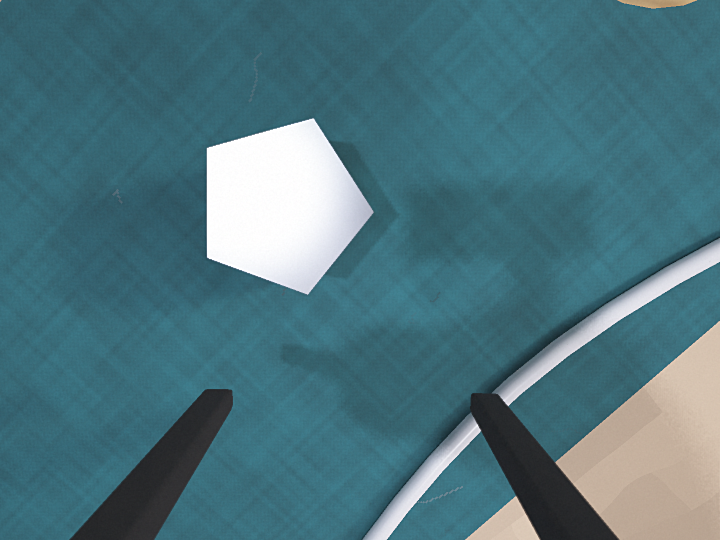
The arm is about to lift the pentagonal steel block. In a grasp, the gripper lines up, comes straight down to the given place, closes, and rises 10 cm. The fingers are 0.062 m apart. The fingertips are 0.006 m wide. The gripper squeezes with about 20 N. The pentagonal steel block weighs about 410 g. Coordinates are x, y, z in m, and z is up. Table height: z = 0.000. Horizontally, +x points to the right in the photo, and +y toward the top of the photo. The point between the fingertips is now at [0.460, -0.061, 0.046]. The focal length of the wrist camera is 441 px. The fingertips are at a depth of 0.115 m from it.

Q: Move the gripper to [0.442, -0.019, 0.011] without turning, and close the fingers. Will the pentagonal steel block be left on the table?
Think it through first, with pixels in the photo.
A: Open fingertips: [201, 227] and [392, 231]
Their height above the table: 0.011 m
Way in: clear.
The fingers overlap it by 0.026 m from their tips.
Width at the pads: 0.040 m
Once gripped, the pads press on it about 20° from head-on.
Weight: about 410 g
Center of mass: [292, 207], 0.007 m horizontally from the middle of where it's gripped
The pads can hold that.
Answer: No.
